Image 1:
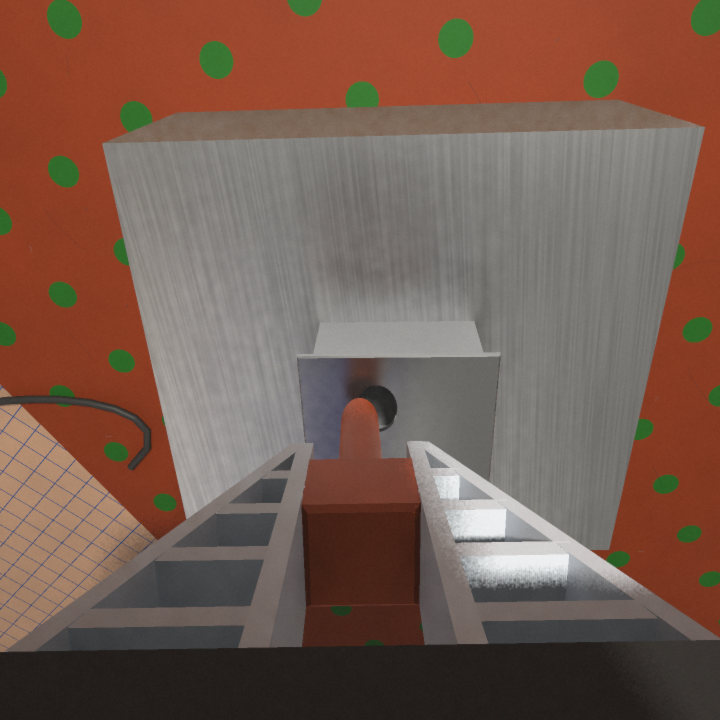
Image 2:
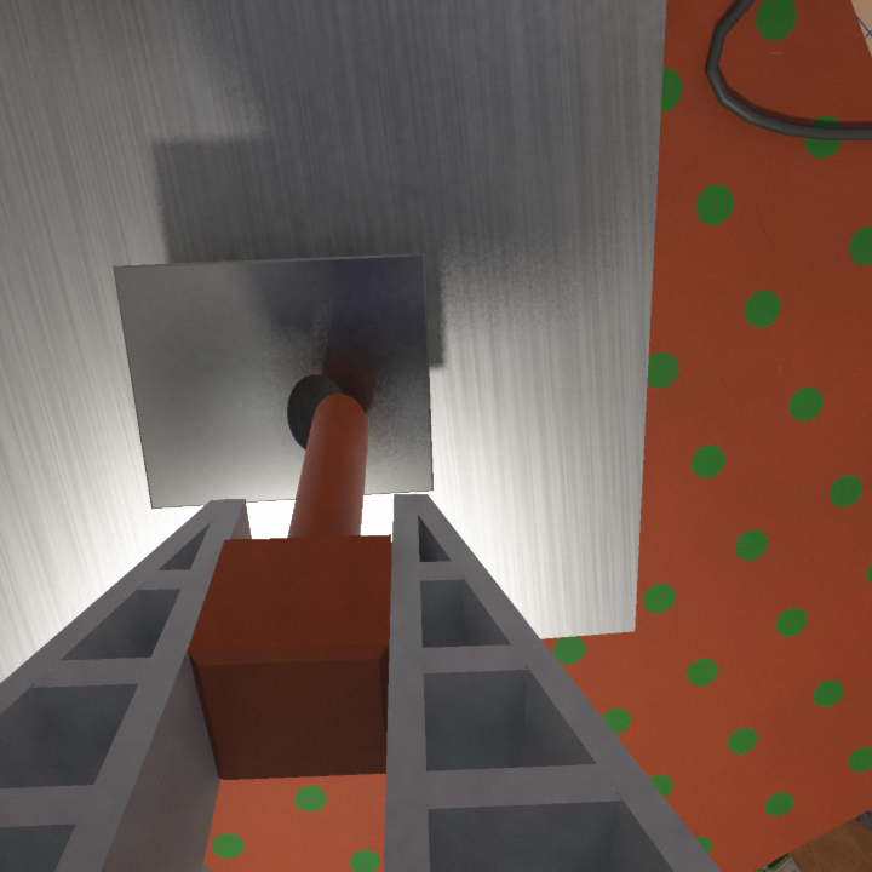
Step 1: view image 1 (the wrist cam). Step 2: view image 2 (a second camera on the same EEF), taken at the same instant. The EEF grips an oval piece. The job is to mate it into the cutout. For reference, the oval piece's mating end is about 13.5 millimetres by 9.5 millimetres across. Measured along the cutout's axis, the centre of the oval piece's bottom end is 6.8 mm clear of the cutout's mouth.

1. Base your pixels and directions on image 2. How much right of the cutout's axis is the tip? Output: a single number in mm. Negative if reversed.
4.3
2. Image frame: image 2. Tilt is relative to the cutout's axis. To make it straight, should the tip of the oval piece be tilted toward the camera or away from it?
The tip should be tilted 13° away from the camera.
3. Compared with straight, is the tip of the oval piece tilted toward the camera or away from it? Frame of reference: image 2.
The tip is tilted 13° toward the camera.
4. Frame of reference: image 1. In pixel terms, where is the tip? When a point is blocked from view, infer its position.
[359, 422]
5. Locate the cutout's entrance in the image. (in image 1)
[377, 409]
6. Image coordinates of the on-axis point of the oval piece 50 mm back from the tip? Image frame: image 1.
[361, 527]
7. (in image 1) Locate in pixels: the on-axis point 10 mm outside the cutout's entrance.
[376, 431]
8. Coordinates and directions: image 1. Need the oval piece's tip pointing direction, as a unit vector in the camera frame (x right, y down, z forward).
[-0.01, -0.27, 0.96]
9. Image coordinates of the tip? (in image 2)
[341, 427]
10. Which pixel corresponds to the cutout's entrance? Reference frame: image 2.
[317, 415]
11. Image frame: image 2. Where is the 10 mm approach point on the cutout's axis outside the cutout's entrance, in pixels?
[313, 431]
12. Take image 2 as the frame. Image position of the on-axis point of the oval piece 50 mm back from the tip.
[308, 648]
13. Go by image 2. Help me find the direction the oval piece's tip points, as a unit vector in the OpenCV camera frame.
[-0.04, -0.50, 0.87]
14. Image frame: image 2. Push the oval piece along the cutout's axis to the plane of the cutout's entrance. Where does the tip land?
[342, 416]
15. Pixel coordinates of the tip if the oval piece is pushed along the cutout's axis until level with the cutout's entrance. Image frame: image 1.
[360, 407]
